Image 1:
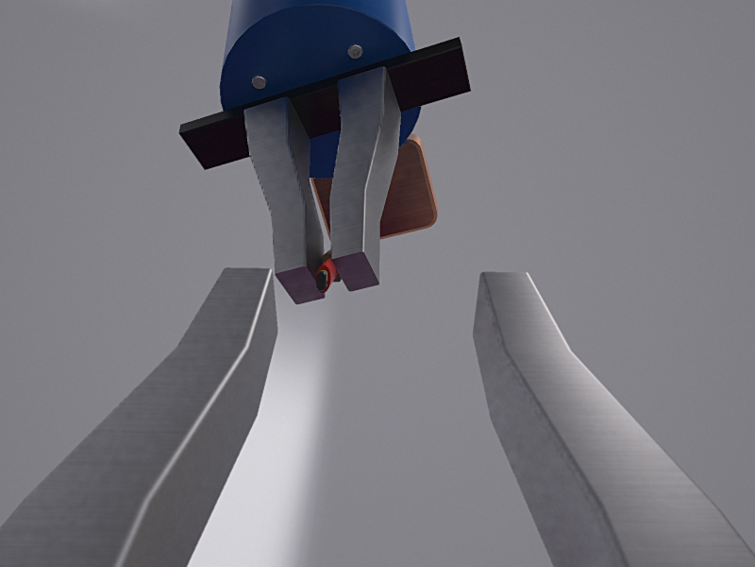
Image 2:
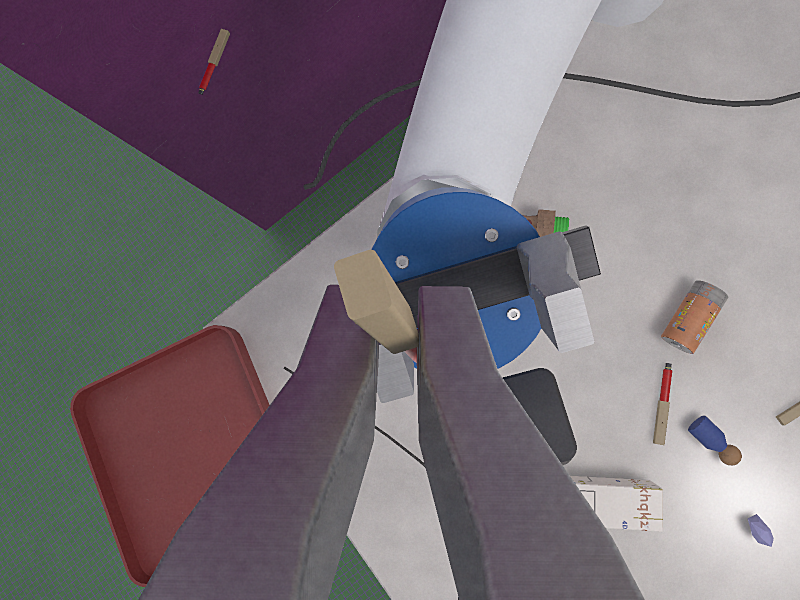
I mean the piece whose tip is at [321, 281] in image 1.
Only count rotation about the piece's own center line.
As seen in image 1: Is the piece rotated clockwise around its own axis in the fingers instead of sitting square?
yes
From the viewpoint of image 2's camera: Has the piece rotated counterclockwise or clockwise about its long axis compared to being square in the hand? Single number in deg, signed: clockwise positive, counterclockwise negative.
-18
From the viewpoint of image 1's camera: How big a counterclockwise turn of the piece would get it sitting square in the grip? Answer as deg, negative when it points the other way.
+18
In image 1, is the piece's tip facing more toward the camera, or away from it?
toward
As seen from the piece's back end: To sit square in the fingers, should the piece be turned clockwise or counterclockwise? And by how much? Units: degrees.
clockwise, 18°
